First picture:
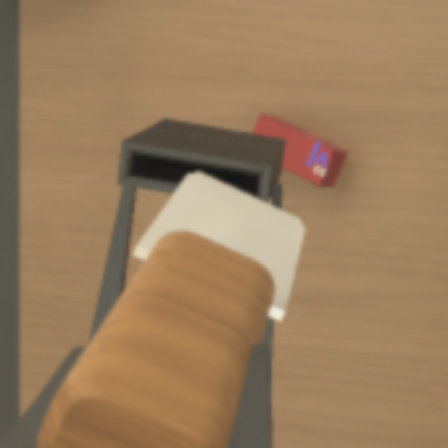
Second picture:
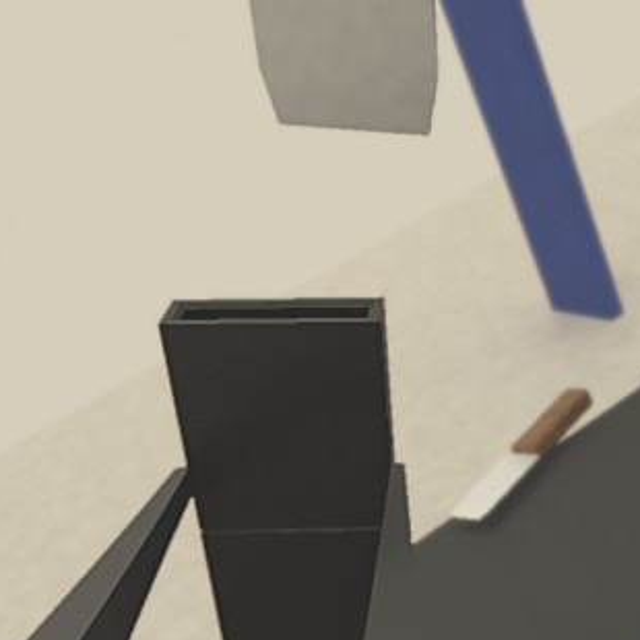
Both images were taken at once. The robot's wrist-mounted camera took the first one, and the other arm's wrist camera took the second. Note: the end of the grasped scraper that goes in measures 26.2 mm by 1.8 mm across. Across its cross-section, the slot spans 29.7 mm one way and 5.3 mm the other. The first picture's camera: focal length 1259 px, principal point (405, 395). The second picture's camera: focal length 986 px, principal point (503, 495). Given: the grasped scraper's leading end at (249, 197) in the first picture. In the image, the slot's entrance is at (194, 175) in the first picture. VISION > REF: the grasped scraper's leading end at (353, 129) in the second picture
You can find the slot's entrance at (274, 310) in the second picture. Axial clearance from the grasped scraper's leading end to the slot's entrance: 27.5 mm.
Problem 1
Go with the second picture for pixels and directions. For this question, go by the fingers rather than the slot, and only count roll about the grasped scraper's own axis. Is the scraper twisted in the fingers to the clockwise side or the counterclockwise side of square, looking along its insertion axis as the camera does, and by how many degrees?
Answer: the clockwise side, 26 degrees
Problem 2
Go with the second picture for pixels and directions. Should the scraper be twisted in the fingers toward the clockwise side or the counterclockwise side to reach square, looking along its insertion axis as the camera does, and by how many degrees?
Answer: the counterclockwise side, 26 degrees
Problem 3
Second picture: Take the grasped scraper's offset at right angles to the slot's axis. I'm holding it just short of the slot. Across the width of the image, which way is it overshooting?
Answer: To the right.
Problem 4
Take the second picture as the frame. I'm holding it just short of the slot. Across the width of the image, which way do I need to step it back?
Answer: To the left.
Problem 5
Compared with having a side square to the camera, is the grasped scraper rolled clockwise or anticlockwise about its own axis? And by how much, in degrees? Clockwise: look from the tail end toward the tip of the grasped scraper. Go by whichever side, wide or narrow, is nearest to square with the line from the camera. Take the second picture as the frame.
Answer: 22° clockwise
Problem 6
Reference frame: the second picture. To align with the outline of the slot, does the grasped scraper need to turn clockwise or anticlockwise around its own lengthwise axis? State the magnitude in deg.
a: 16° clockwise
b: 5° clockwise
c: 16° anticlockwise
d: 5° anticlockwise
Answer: c
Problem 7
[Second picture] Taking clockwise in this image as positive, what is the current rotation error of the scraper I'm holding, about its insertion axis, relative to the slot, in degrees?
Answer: +16°
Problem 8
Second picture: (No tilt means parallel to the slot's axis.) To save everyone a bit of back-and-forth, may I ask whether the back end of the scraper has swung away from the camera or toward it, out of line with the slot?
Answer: Toward
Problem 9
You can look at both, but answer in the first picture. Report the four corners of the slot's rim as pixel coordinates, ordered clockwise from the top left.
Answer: (131, 153), (260, 174), (256, 197), (128, 176)
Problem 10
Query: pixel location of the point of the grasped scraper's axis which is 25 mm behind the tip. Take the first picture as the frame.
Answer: (235, 226)
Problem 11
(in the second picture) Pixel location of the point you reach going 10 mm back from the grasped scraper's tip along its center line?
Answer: (346, 57)
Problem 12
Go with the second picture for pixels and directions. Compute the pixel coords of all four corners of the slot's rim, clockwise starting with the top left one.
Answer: (184, 304), (369, 302), (366, 315), (176, 318)
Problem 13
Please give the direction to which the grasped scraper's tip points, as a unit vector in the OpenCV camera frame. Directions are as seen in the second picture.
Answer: [0.01, 0.78, 0.63]
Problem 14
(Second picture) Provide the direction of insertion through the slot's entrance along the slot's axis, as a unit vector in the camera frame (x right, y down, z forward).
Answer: [0.00, 0.83, 0.55]
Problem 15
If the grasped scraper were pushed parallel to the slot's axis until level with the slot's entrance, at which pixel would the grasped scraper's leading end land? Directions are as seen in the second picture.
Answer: (367, 306)
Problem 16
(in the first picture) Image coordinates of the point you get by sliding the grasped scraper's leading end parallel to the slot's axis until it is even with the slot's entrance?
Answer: (258, 181)
